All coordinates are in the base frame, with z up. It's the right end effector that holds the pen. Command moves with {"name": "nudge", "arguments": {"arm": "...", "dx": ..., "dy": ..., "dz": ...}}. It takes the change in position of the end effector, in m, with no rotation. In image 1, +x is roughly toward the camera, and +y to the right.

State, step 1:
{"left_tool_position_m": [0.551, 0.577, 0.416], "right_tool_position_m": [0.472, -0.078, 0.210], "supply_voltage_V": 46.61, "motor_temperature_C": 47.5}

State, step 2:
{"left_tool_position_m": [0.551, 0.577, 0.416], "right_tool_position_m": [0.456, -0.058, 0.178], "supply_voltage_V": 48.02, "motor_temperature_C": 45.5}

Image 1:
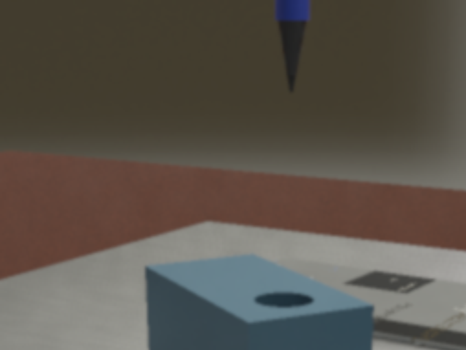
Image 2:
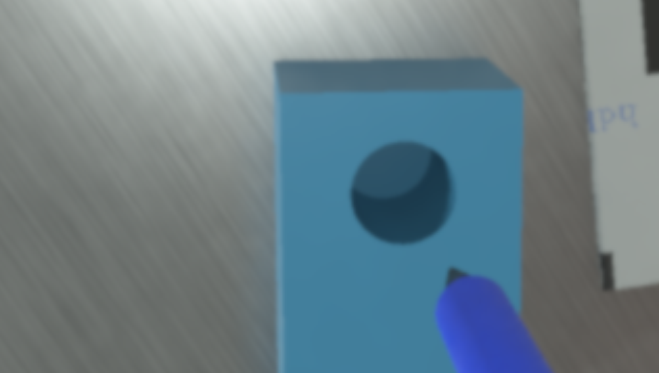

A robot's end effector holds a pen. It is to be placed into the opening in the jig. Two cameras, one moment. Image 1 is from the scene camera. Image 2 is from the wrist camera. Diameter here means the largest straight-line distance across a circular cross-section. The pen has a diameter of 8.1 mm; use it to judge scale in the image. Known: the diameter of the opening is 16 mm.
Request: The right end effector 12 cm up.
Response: {"name": "nudge", "arguments": {"arm": "right", "dx": 0.000, "dy": 0.000, "dz": 0.120}}
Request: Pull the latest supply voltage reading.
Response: 48.02 V
